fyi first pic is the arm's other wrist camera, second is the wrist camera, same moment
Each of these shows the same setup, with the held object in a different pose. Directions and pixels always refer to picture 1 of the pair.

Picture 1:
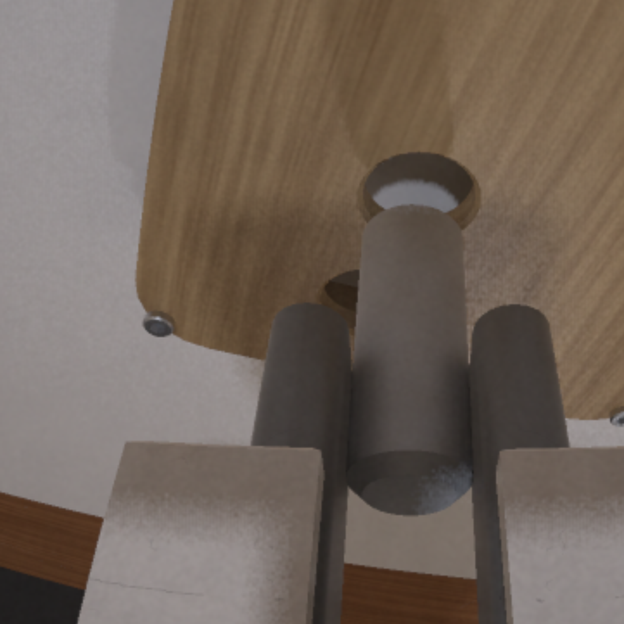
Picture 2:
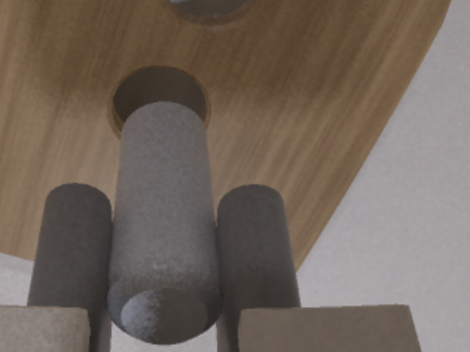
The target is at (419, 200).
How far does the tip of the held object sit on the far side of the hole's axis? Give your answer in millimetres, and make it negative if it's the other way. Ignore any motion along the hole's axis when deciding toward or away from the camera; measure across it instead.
0.0
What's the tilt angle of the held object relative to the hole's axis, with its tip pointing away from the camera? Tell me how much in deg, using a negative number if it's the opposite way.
0

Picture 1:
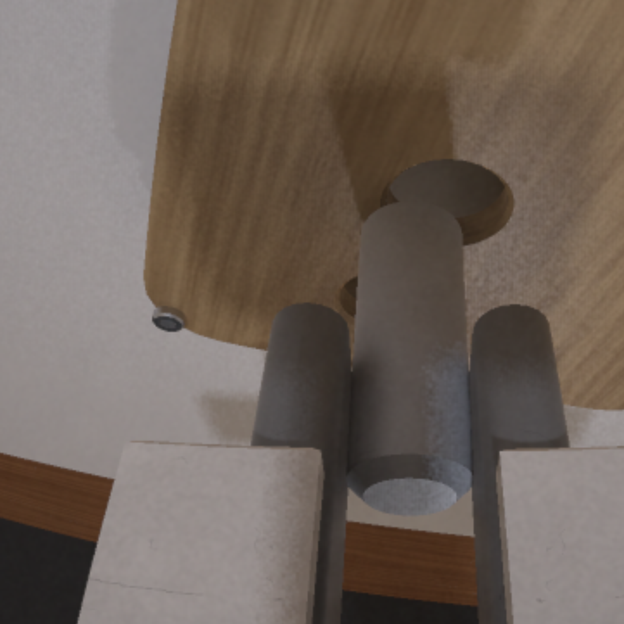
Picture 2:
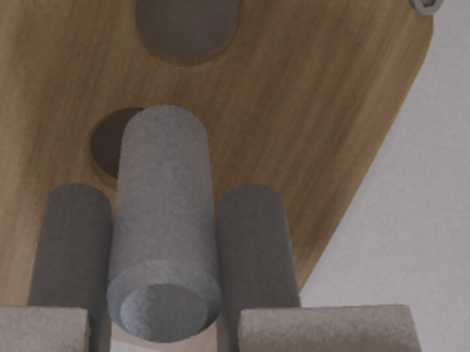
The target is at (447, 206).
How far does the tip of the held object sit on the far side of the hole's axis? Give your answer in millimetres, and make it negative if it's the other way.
4.2
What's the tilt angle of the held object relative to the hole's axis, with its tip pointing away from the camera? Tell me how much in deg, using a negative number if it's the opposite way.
4

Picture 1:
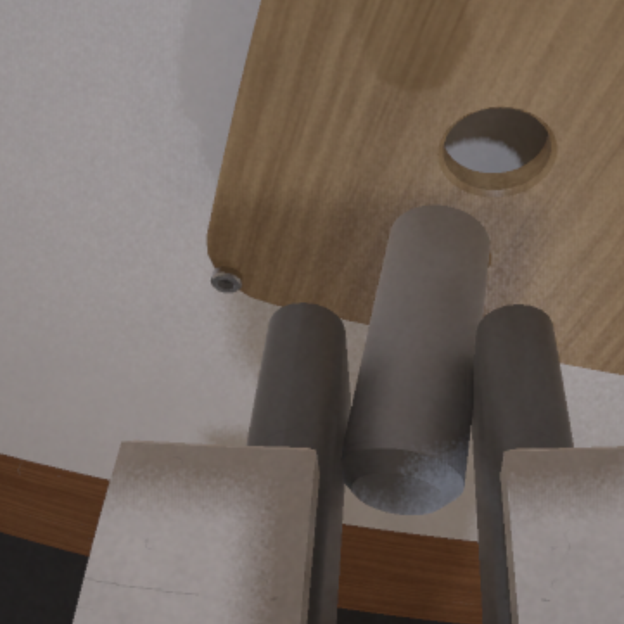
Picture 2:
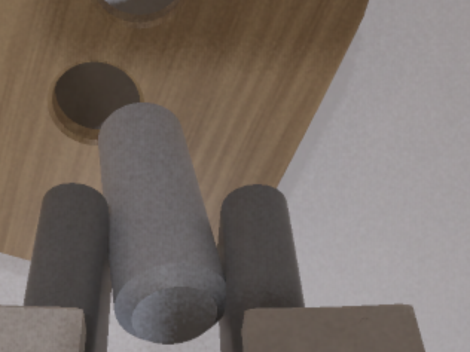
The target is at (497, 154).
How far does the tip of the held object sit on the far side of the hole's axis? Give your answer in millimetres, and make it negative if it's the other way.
1.4
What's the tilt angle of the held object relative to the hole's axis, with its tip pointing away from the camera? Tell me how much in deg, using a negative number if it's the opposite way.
3
